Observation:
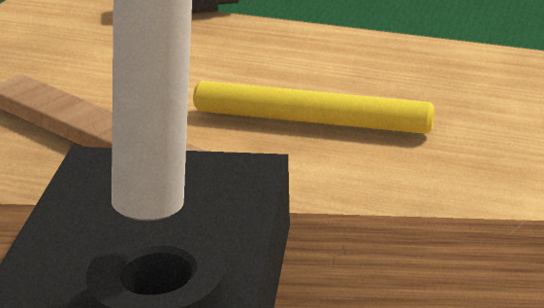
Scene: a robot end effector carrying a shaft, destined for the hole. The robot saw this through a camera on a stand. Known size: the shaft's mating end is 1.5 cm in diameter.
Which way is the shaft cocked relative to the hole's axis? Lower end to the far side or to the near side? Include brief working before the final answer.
Lower end at (147, 204)
30 mm back along its center line: (151, 73)
If it were straight, that would be at (135, 76)
The difference has a component of 2.9 px to the far side
At about 2.15 px/mm, that's 2.9 / 2.15 = 1.3 mm
Its rear end leans asin(1.3 / 30) = 2° that way, so its lower end points to the near side
Answer: near side
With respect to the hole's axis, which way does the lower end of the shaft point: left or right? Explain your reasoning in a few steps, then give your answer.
Lower end at (147, 204)
30 mm back along its center line: (151, 73)
If it were straight, that would be at (135, 76)
The difference has a component of 16.0 px right
At about 5.13 px/mm, that's 16.0 / 5.13 = 3.1 mm
Its rear end leans asin(3.1 / 30) = 6° that way, so its lower end points left
Answer: left
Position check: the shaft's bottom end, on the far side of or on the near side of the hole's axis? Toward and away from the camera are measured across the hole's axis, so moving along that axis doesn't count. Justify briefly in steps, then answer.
Lower end at (147, 204), hole at (156, 269)
Gap along the axis ≈ 13.9 mm
Pushed straight in, it lands at (152, 258)
Its miss has a component of 11.2 px to the far side
Scale that way ≈ 2.73 px/mm
Offset = 11.2 / 2.73 = 4.1 mm
Answer: far side
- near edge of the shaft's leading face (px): (149, 220)
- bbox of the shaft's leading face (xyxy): [116, 189, 179, 220]
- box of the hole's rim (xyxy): [120, 248, 191, 291]
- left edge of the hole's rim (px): (119, 274)
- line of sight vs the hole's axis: 54°
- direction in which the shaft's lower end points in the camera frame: [-0.10, 0.91, 0.39]
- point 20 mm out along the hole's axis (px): (148, 190)
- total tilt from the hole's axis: 6°
